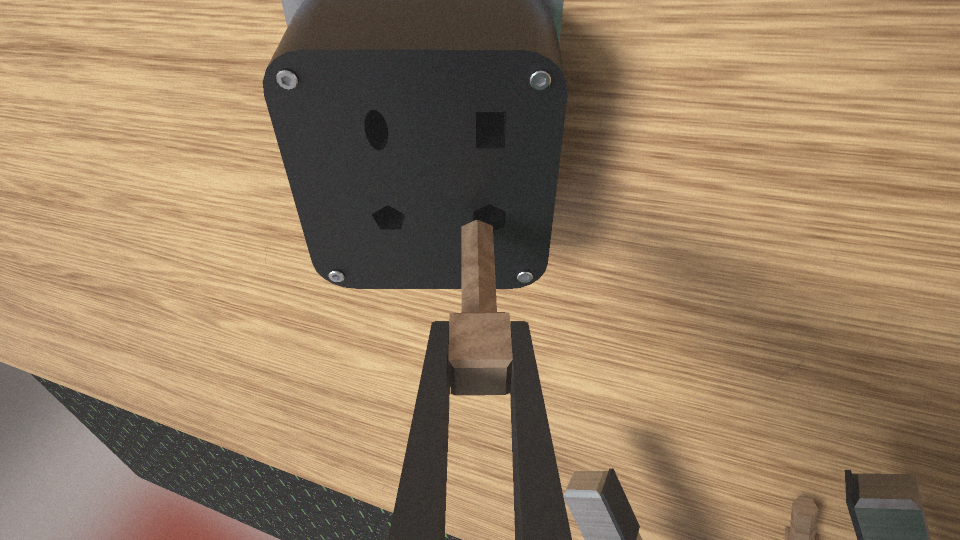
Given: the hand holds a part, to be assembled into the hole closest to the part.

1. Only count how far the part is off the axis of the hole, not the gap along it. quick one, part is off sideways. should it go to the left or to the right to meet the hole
to the right
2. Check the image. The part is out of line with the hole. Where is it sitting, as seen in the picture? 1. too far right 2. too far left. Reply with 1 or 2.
2
